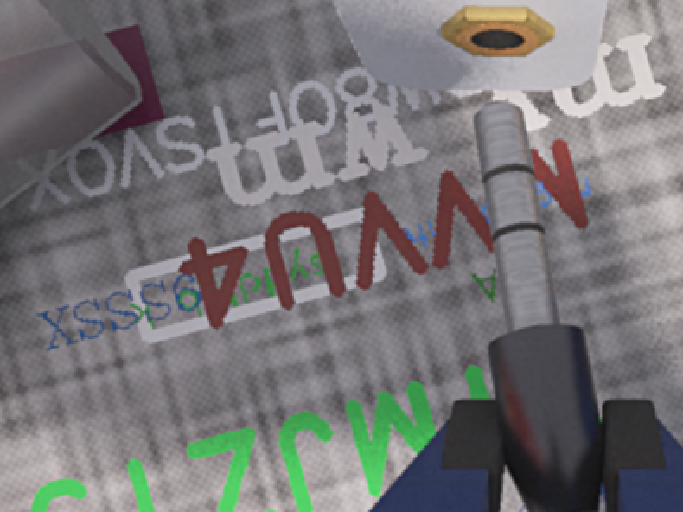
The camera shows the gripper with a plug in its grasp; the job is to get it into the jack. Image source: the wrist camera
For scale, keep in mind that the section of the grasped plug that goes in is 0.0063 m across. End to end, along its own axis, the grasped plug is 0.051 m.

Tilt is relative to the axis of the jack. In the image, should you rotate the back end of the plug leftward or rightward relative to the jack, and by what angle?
Leftward, 9°
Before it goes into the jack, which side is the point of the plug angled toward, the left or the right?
It's angled toward the left.
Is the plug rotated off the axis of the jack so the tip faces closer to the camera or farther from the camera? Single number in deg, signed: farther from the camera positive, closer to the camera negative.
13
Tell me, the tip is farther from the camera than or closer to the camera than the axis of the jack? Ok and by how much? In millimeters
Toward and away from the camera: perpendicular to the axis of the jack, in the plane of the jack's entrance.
1 mm farther
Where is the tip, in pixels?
(497, 110)
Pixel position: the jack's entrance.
(497, 39)
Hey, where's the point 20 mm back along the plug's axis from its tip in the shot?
(522, 261)
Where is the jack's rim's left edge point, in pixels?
(470, 39)
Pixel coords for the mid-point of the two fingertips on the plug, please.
(553, 430)
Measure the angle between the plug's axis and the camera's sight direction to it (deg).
60
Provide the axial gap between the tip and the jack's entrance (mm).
8
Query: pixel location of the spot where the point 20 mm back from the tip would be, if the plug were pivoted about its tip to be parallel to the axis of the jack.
(496, 272)
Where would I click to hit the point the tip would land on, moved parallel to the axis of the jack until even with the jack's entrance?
(497, 42)
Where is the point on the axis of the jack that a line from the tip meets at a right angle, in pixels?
(497, 108)
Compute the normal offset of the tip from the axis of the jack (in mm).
1
